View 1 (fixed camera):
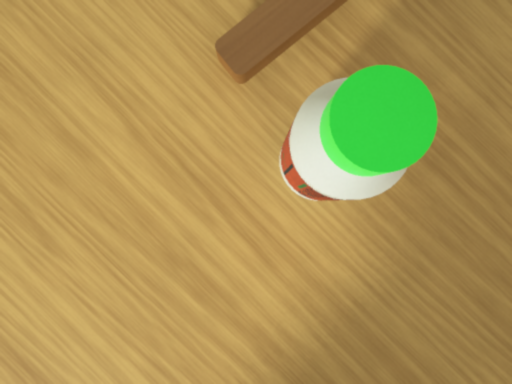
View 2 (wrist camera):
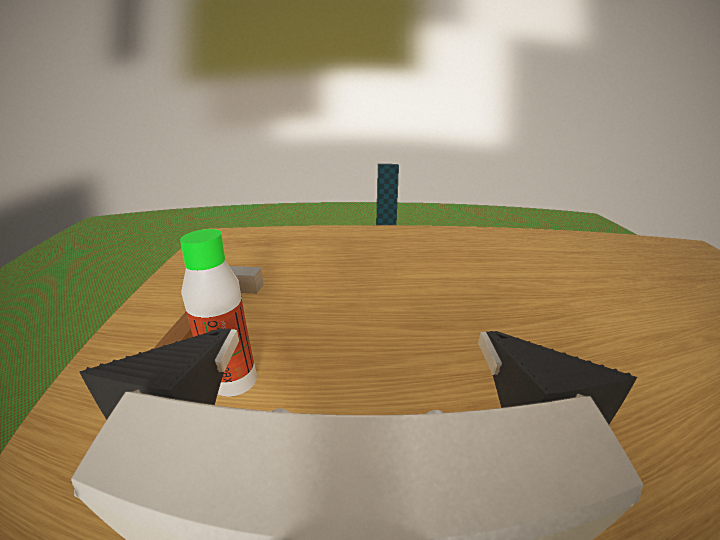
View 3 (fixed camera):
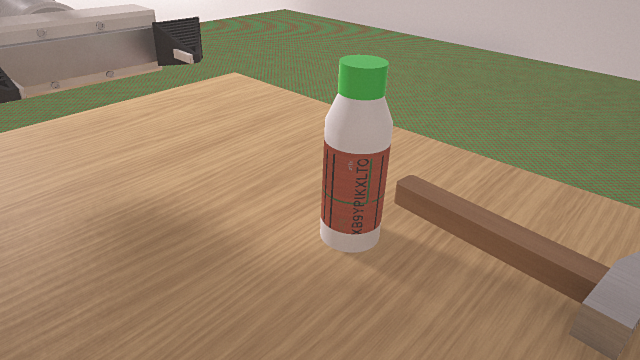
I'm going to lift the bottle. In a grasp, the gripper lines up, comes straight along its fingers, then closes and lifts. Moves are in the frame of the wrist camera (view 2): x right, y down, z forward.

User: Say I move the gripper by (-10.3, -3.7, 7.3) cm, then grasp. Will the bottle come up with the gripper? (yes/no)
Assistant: no
